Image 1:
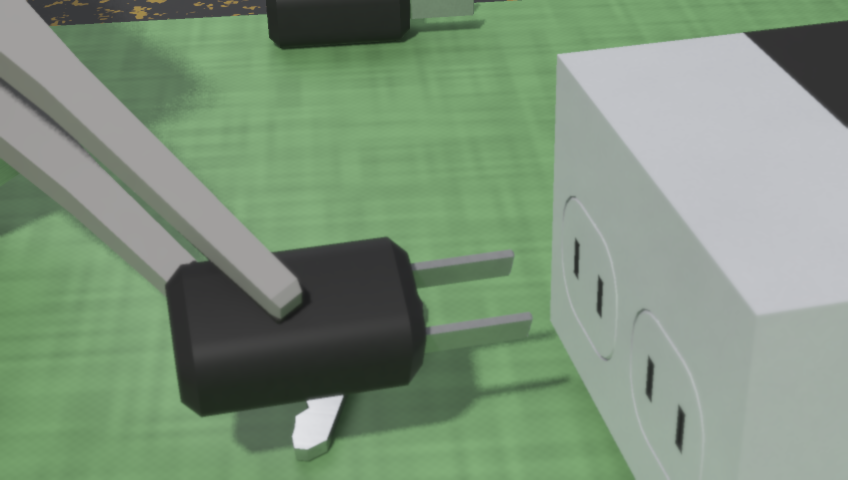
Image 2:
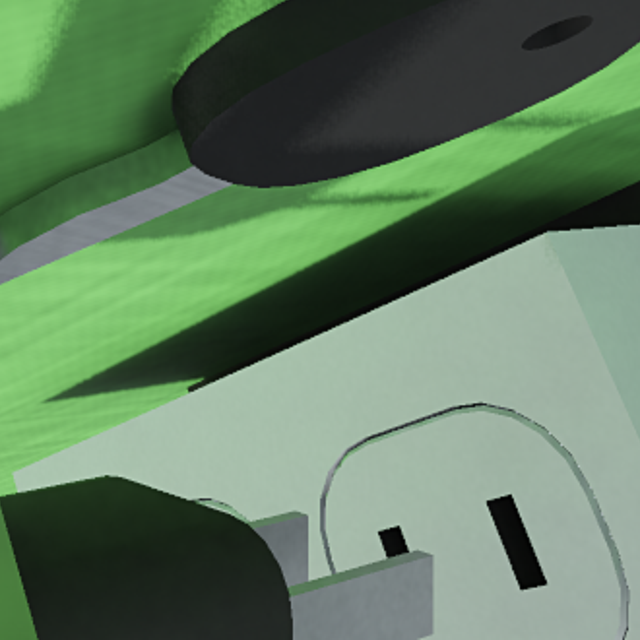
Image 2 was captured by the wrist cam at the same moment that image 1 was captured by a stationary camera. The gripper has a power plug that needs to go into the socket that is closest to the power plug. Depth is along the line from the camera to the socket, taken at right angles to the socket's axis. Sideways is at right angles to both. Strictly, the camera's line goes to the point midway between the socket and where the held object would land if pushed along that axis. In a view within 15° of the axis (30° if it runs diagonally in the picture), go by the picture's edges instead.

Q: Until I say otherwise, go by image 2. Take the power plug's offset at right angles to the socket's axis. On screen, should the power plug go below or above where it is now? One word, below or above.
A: below
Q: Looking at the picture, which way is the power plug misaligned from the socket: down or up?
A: Up
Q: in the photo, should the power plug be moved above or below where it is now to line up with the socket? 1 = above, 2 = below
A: 2
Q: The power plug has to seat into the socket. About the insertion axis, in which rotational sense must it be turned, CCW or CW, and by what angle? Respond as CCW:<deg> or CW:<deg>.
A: CCW:26
